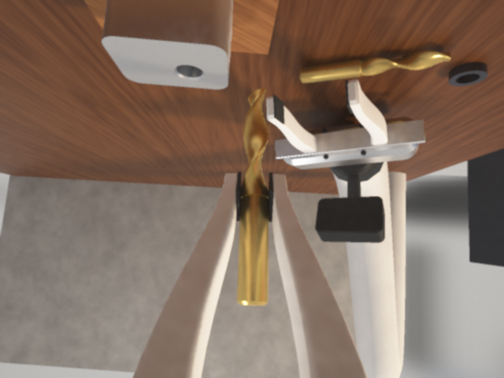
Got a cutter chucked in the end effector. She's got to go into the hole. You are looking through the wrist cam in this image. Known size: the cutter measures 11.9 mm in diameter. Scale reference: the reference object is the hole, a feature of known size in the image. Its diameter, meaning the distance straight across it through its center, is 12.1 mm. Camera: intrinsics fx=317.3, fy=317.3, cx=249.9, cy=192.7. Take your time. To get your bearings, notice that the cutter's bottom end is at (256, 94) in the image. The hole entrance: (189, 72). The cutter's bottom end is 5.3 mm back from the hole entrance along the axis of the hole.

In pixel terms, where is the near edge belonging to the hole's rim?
(188, 66)

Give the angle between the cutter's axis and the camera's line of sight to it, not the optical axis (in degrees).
52.2 degrees

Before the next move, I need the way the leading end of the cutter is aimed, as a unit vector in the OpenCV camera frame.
[0.03, -0.94, 0.35]

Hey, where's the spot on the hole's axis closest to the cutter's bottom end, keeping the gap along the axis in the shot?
(188, 83)

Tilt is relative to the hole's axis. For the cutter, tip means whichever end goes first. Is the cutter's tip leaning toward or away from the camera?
It's leaning away from the camera.

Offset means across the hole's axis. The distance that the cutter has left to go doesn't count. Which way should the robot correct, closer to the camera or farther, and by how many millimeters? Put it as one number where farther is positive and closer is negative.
-4 mm
